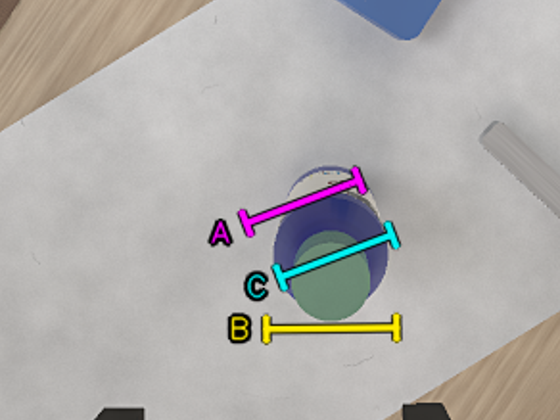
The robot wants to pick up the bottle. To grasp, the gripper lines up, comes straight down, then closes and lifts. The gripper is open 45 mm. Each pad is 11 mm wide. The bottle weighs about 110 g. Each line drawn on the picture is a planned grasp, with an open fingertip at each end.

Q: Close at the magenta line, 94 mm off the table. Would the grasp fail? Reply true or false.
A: true
